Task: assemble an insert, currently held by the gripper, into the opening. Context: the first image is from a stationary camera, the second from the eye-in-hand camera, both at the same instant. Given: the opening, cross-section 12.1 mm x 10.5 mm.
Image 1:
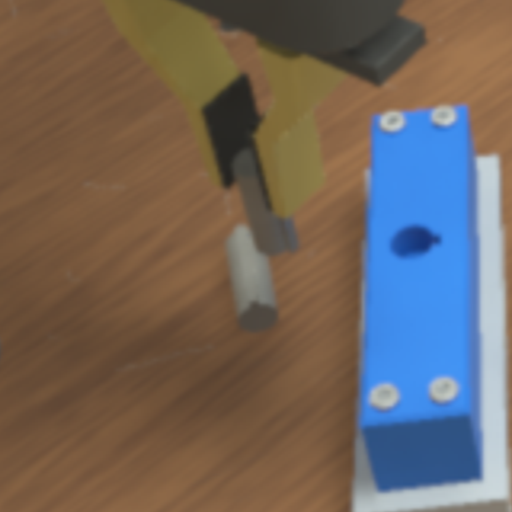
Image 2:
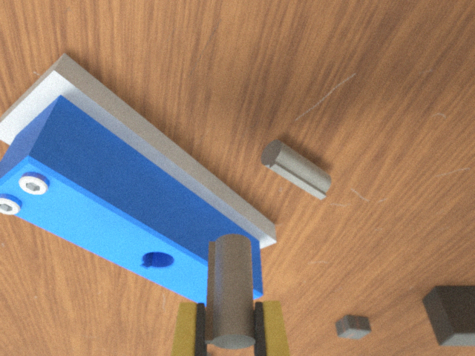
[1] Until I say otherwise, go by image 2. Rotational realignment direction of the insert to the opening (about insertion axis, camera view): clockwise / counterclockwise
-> counterclockwise
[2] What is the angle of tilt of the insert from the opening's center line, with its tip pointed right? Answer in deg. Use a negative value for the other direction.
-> 0
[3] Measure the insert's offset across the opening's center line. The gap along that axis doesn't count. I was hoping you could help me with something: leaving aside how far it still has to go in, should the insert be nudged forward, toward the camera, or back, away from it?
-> back
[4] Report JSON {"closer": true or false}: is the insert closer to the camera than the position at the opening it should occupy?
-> {"closer": true}
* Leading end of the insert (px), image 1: x=275, y=239
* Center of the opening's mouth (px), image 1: x=411, y=241
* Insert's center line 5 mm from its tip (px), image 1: x=271, y=225
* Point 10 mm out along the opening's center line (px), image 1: x=405, y=212
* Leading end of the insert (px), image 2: x=232, y=243
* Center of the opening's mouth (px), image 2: x=158, y=260
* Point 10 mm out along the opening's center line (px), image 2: x=154, y=289
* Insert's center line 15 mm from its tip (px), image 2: x=233, y=295
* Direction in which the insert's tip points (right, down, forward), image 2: [-0.01, -0.74, 0.67]
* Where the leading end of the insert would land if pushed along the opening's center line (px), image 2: x=232, y=225
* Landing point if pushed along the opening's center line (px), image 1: x=279, y=256
